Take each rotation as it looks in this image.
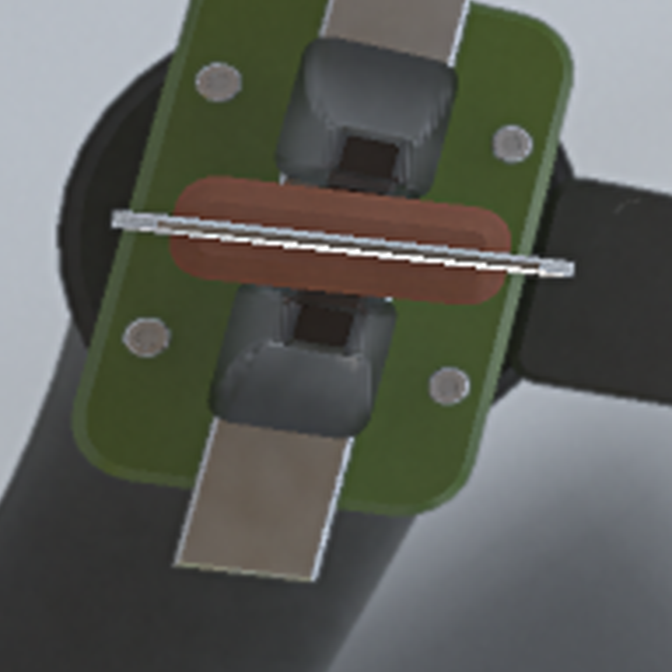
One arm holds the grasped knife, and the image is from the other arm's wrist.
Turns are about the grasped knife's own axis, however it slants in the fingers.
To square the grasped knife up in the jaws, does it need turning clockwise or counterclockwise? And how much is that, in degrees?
Clockwise, 5°
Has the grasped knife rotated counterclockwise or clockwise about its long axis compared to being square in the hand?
Counterclockwise
